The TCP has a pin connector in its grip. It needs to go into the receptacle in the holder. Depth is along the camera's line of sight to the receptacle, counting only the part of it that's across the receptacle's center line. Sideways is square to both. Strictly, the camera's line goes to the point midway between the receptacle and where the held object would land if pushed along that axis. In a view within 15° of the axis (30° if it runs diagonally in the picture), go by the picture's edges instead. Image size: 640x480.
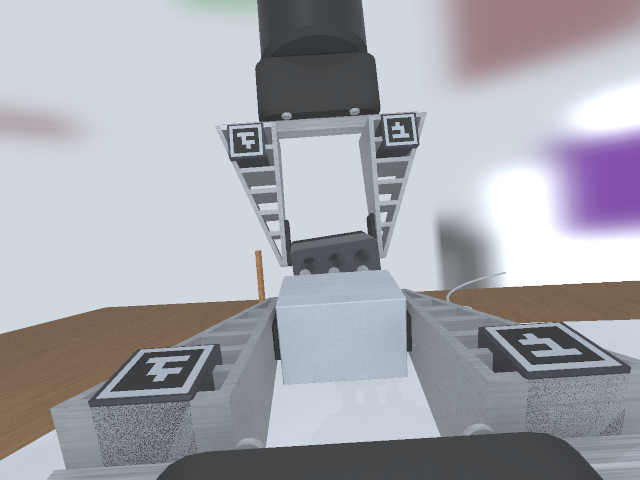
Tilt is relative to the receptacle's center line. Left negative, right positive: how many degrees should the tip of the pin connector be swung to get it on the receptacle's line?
-5°
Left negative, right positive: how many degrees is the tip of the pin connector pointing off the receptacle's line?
5°
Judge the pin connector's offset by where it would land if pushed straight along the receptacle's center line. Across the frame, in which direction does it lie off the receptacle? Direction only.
left
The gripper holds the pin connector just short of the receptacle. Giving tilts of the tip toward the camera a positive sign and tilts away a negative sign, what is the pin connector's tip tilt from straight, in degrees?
+3°
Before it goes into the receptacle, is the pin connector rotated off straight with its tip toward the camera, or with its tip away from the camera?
It's rotated with its tip toward the camera.
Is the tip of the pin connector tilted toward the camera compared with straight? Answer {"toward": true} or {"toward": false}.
{"toward": true}
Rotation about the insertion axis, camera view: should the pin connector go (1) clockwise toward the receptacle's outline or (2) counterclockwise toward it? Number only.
2
